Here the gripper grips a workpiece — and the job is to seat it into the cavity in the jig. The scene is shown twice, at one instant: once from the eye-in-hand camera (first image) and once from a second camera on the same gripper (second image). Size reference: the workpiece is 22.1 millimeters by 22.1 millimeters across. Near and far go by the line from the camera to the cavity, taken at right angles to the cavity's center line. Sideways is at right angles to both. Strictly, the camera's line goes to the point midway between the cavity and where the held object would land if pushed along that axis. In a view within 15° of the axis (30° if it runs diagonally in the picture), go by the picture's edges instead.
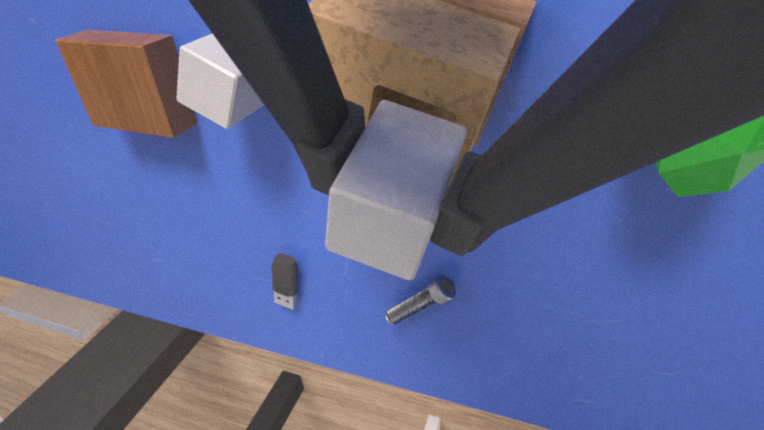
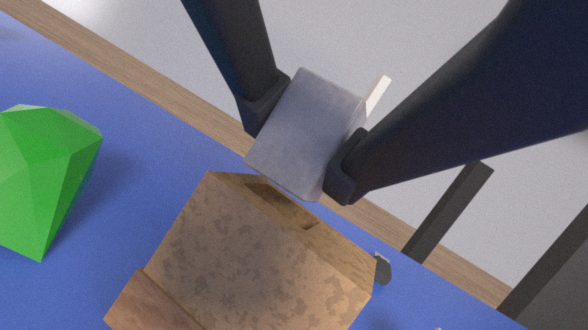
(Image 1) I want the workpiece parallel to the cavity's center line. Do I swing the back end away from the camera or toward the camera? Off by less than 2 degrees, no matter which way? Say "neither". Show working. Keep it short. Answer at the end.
Leading end at (415, 145)
30 mm back along its center line: (377, 230)
If it were straight, that would be at (370, 220)
The difference has a component of 5.6 px away from the camera
At about 3.04 px/mm, that's 5.6 / 3.04 = 1.8 mm
Its back end leans asin(1.8 / 30) = 3° that way, so its leading end points toward the camera
Answer: toward
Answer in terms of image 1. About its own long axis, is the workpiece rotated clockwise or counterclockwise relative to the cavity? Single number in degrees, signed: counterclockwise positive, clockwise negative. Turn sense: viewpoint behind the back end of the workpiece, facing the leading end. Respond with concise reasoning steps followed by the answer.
Across its leading end, its midline runs from (378, 132) to (453, 158)
Matched to the cavity, that would run from (378, 132) to (453, 158)
So it's rolled about 0°
Answer: 0
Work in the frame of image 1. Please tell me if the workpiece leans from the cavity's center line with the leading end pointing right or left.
left
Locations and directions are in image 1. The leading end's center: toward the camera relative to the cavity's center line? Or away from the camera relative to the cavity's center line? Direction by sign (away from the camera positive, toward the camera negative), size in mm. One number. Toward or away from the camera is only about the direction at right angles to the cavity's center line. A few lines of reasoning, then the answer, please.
Image 1: leading end at (415, 145), cavity at (406, 134)
Image 2: leading end at (281, 184), cavity at (284, 204)
Let g be the gap along the axis, d the offset away from image 1's camera, and s the offset to the right in image 1
s ≈ 3.5 mm
In image 1 it looks 0.9 mm out along the axis: 0.61 g + 0.79 d - 0.02 s = 0.9
In image 2 it looks 4.5 mm out along the axis: 0.98 g + 0.19 d + 0.09 s = 4.5
Solving: g = 4.7 mm, d = -2.4 mm
Answer: -2.4
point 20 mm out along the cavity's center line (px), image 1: (378, 178)
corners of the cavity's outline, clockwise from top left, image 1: (374, 82), (458, 114), (435, 180), (362, 151)
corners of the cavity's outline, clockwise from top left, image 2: (241, 183), (267, 183), (320, 222), (305, 230)
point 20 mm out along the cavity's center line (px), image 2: (320, 151)
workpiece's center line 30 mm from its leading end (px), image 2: (331, 101)
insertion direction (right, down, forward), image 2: [-0.55, 0.83, 0.10]
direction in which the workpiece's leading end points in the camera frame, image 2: [-0.52, 0.86, 0.01]
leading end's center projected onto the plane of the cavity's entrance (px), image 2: (272, 197)
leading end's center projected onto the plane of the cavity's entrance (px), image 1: (421, 135)
